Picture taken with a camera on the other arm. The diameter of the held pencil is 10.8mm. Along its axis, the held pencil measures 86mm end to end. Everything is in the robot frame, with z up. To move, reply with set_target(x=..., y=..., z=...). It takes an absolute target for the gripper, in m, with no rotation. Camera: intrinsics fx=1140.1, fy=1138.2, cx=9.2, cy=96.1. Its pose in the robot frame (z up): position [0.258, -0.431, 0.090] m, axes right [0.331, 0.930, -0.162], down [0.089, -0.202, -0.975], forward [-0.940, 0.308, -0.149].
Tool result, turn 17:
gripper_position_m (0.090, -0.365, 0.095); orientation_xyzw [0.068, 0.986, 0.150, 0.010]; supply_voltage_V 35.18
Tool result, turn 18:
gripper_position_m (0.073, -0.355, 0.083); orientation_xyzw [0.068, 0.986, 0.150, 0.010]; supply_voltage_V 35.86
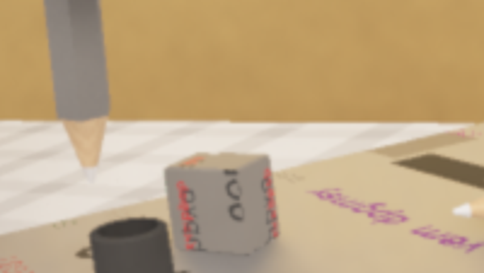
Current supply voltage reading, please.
35.86 V
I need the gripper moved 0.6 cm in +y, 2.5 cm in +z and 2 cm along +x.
set_target(x=0.093, y=-0.349, z=0.108)
